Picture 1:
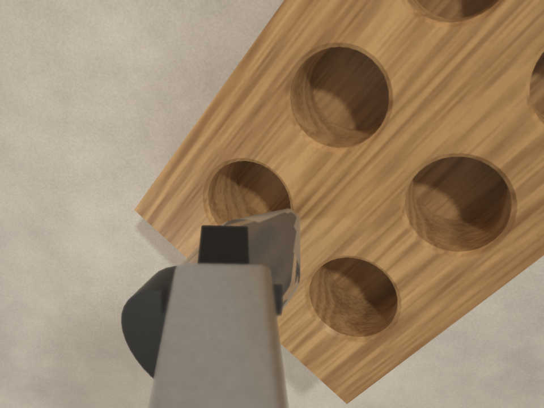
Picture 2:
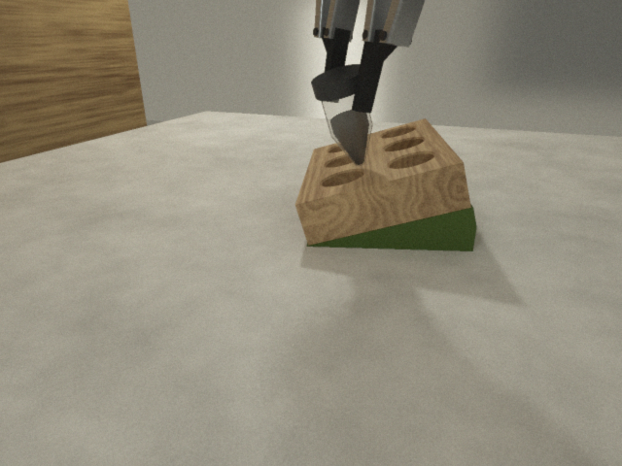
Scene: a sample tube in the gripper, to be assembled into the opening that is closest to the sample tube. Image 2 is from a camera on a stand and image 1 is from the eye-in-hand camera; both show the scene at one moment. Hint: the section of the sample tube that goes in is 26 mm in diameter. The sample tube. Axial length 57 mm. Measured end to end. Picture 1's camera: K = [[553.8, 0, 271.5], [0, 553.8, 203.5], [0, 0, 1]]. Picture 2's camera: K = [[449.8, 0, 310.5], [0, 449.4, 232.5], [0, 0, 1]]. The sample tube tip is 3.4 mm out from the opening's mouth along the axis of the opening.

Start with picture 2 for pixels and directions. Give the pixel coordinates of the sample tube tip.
[360, 163]
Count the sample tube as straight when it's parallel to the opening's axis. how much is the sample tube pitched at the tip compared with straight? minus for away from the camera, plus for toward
-11.4°
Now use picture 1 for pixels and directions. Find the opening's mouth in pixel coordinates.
[246, 205]
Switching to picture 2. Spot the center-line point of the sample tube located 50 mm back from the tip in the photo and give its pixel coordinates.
[340, 87]
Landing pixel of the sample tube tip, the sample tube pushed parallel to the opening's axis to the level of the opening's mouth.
[361, 168]
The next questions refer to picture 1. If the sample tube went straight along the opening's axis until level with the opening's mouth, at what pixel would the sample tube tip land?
[293, 214]
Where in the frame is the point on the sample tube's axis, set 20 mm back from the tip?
[259, 255]
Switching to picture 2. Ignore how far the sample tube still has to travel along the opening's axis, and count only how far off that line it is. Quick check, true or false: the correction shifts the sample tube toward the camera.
True
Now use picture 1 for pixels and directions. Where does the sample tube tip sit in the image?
[290, 218]
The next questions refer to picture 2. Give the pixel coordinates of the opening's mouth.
[342, 177]
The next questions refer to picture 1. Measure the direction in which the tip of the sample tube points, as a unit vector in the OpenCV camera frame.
[0.43, -0.47, 0.77]
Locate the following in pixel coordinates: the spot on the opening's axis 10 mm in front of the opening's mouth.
[234, 216]
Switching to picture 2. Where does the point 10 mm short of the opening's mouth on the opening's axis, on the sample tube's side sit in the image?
[338, 162]
